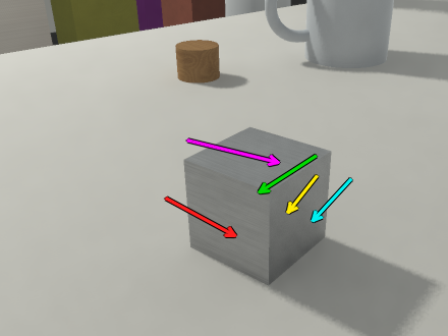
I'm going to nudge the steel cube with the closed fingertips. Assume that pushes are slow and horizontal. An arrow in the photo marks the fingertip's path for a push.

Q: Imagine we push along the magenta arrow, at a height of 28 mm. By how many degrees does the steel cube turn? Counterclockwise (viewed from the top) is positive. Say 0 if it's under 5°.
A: -29
